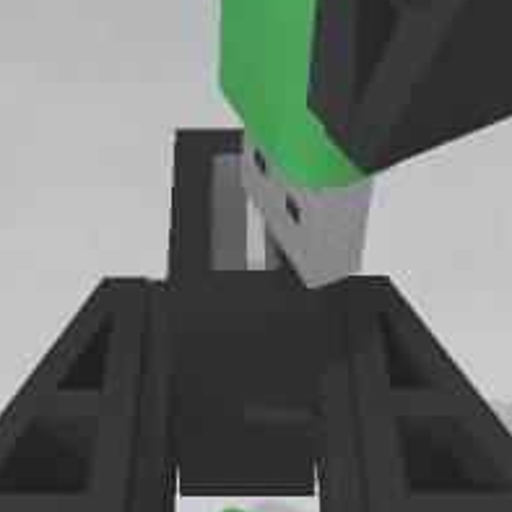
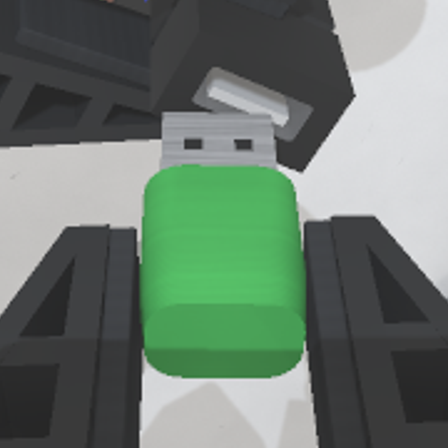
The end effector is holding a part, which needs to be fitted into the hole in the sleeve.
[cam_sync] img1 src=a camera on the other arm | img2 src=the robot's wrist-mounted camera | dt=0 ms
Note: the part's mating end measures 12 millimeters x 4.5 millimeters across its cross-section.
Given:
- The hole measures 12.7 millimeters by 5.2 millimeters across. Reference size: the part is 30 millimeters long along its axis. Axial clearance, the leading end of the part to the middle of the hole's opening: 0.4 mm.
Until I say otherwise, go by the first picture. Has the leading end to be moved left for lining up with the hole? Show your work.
Leading end at (298, 227), hole at (244, 209)
Gap along the axis ≈ 0.4 mm
Pushed straight in, it lands at (298, 230)
Its miss has a component of 54.1 px right
Scale that way ≈ 12.53 px/mm
Offset = 54.1 / 12.53 = 4.3 mm
=> yes

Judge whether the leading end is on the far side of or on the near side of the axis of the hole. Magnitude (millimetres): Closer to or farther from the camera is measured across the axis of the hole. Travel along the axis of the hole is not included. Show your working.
The first picture: leading end at (298, 227), hole at (244, 209)
The second picture: leading end at (216, 127), hole at (253, 104)
Let g be the gap along the axis, d the offset away from the first picture's camera, and s the offset to the right in the first picture
s ≈ 4.3 mm
In the first picture it looks -1.4 mm out along the axis: 0.69 g + 0.73 d - 0.02 s = -1.4
In the second picture it looks -4.4 mm across the axis (right is positive): 0.8 d - 0.61 s = -4.4
Solving: g = 0.4 mm, d = -2.2 mm
=> near side, 2.2 mm

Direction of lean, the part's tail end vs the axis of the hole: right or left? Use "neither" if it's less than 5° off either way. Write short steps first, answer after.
Leading end at (298, 227)
10 mm back along its center line: (306, 135)
If it were straight, that would be at (301, 134)
The difference has a component of 5.7 px right
At about 13.66 px/mm, that's 5.7 / 13.66 = 0.4 mm
Its tail end leans asin(0.4 / 10) = 2° that way, so its leading end points left
=> neither

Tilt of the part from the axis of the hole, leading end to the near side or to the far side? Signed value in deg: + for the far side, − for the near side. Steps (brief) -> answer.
Leading end at (298, 227)
10 mm back along its center line: (306, 135)
If it were straight, that would be at (301, 134)
The difference has a component of 0.9 px to the near side
At about 9.32 px/mm, that's 0.9 / 9.32 = 0.1 mm
Its tail end leans asin(0.1 / 10) = 1° that way, so its leading end points to the far side
=> 1

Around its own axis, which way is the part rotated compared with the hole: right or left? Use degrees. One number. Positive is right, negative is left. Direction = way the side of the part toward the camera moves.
25

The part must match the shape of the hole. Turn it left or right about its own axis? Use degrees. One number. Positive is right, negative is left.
-25
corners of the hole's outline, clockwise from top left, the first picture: (212, 154), (274, 154), (279, 270), (210, 271)
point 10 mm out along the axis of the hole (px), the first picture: (243, 117)
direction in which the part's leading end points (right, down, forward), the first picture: [-0.02, 0.78, 0.62]
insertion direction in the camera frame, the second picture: [-0.05, -0.47, 0.88]
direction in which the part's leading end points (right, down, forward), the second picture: [-0.02, -0.50, 0.87]
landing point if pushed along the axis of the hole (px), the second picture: (216, 125)

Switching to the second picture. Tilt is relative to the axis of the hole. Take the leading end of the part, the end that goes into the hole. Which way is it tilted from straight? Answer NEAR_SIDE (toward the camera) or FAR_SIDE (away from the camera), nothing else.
NEAR_SIDE
